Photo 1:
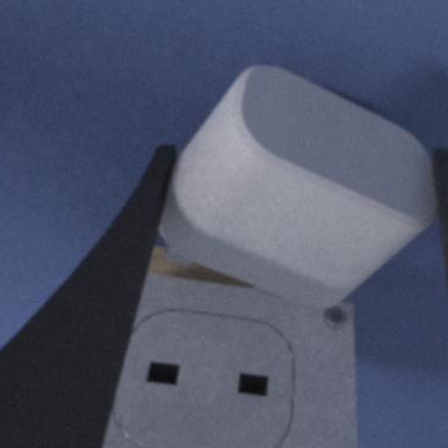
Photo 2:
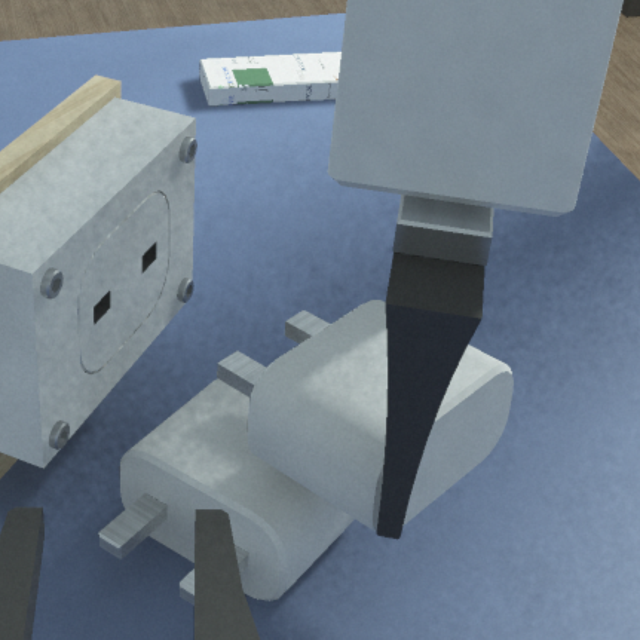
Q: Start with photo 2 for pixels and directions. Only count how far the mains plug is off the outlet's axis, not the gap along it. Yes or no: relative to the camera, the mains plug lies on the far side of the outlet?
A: Yes

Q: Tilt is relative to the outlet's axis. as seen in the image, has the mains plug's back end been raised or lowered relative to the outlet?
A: it's been lowered.

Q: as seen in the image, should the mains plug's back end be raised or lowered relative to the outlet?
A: it should be raised.

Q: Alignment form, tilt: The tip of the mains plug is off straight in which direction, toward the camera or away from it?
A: The tip is off straight by 15.1° away from the camera.

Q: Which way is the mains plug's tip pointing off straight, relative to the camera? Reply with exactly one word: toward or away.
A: away

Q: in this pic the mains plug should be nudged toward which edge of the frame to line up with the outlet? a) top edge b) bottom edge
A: a

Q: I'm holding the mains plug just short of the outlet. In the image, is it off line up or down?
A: down

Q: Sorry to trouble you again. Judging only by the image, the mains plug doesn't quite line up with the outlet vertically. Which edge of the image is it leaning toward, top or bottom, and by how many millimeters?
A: Bottom, 4 mm
